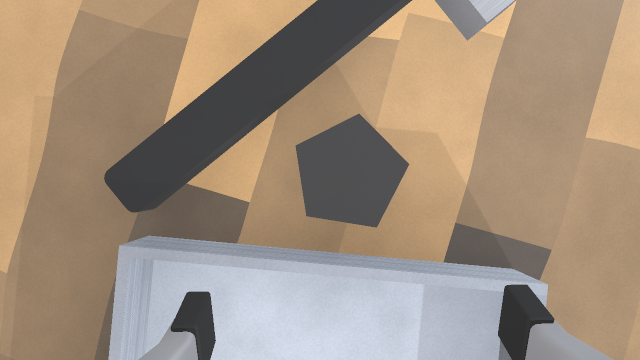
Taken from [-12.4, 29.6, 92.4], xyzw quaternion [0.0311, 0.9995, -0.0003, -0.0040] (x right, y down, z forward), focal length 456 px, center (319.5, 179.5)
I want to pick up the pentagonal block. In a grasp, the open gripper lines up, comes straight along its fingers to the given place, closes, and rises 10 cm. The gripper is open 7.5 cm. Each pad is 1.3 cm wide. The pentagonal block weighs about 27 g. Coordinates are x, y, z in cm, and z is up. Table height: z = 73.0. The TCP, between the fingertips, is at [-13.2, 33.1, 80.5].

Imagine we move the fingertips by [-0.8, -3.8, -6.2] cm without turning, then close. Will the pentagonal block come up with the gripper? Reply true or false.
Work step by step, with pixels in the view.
Open fingertips: [262, 171] and [451, 168]
Their height above the table: 1.3 cm
Way in: clear.
The fingers overlap it by 1.5 cm from their tips.
Width at the pads: 4.1 cm
Once gripped, the pads press on it head-on.
Weight: about 27 g
Center of mass: [347, 173]
The pads can hold that.
Answer: true

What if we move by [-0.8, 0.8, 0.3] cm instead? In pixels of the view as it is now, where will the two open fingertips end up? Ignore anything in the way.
[244, 349] and [537, 343]

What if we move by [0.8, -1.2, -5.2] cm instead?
[222, 244] and [422, 239]
